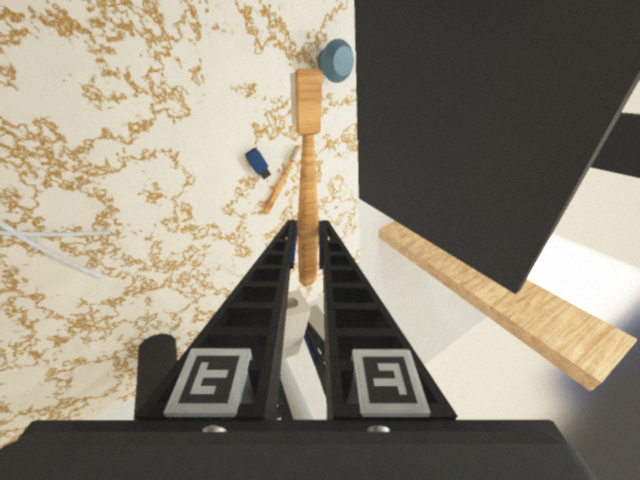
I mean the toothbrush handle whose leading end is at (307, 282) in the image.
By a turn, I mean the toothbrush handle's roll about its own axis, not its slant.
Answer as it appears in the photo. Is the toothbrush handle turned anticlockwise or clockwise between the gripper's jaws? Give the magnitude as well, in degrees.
24° anticlockwise
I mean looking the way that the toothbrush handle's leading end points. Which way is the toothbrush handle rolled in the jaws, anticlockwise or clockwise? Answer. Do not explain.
anticlockwise
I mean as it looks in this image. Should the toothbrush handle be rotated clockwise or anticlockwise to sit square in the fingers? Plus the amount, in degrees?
24° clockwise
